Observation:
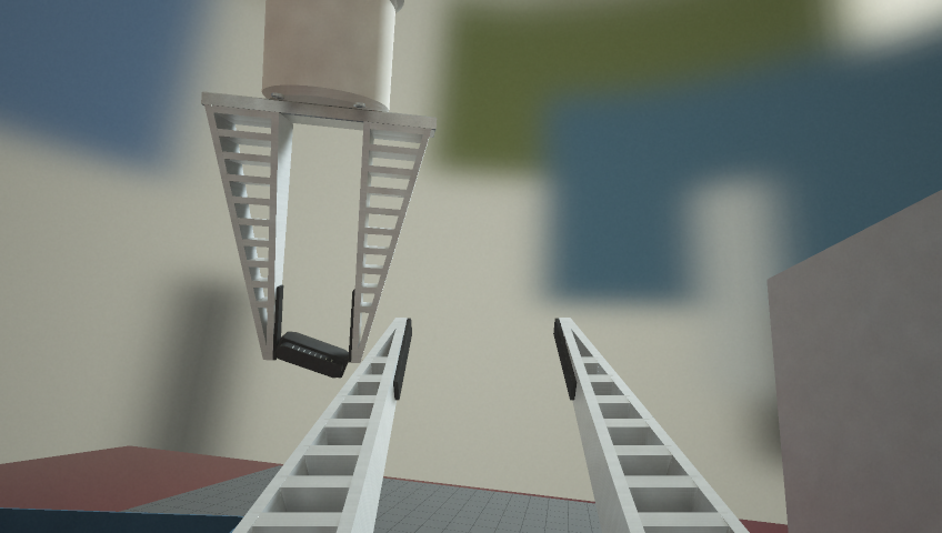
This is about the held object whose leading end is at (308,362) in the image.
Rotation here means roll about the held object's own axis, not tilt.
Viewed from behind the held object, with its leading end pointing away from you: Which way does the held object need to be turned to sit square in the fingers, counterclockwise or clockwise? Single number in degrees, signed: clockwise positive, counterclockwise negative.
18
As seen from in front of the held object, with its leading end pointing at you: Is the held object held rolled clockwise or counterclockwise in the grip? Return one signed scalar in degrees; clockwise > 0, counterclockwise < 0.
18
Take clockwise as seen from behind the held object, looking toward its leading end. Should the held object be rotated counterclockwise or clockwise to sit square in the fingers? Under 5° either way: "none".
Clockwise
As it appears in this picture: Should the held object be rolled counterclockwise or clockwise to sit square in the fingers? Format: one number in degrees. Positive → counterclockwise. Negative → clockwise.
18
